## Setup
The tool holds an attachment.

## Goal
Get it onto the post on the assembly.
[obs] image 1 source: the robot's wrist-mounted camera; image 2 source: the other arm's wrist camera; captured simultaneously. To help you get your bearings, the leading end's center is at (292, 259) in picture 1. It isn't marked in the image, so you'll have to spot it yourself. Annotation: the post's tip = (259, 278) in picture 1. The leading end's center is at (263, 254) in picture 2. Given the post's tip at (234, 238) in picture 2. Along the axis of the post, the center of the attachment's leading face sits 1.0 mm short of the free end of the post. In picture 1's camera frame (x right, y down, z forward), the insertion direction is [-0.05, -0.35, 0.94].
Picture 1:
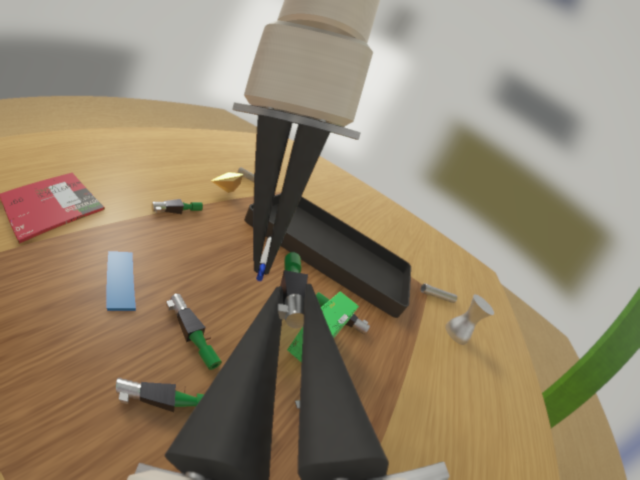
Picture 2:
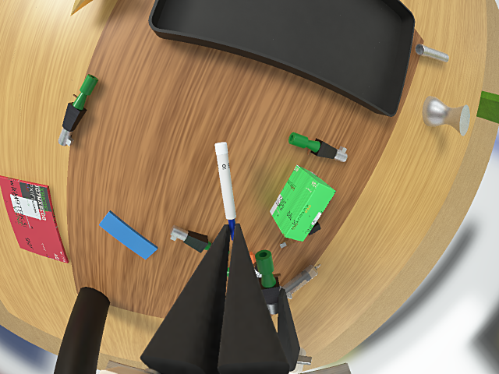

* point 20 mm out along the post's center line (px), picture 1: (255, 292)
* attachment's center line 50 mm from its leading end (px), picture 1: (294, 299)
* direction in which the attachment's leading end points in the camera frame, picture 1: [-0.13, -0.38, 0.92]
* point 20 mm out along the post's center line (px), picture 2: (237, 257)
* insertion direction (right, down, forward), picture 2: [-0.10, -0.95, -0.30]
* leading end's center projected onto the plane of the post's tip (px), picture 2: (263, 253)
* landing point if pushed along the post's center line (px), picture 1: (292, 258)
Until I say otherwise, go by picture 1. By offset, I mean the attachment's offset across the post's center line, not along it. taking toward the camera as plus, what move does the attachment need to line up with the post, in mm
-23.3 mm
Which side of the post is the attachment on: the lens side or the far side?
the lens side
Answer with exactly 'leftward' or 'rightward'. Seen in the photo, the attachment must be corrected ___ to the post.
leftward
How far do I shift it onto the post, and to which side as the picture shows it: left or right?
21.2 mm to the left
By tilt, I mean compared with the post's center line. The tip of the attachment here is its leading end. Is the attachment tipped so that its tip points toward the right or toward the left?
Its tip points toward the left.
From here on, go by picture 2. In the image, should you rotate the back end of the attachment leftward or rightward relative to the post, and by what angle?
Leftward, 5°
